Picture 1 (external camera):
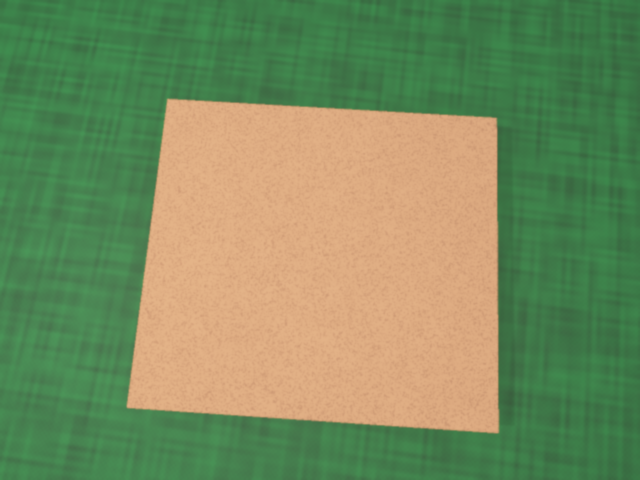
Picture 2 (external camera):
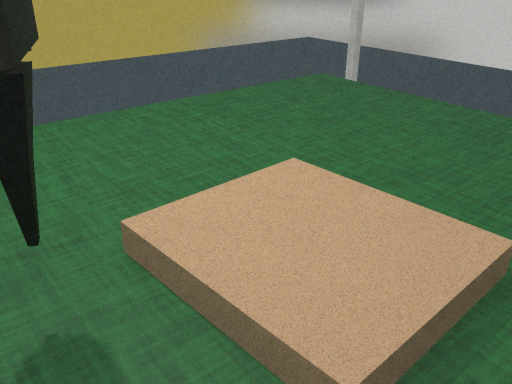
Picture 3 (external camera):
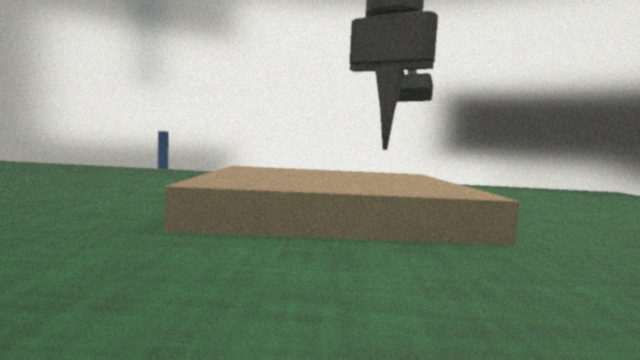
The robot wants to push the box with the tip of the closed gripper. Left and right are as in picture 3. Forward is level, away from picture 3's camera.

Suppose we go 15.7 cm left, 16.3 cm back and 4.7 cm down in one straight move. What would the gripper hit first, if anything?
The box
